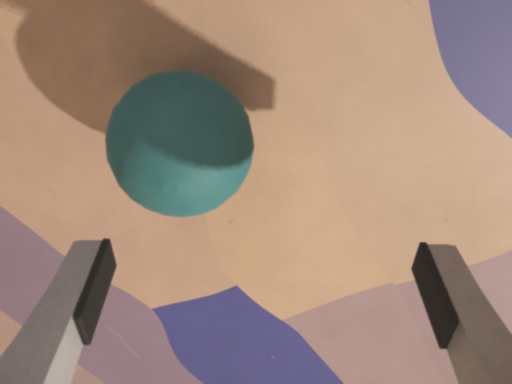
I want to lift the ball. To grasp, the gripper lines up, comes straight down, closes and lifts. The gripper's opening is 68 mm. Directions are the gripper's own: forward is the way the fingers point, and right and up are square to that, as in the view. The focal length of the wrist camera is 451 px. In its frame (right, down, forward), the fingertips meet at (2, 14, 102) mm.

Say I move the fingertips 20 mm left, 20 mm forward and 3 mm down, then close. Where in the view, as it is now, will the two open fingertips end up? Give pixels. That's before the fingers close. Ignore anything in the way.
(58, 202) and (315, 205)

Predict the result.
It slips out as the fingers close.

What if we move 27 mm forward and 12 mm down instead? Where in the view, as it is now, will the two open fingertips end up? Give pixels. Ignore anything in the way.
(144, 212) and (380, 215)
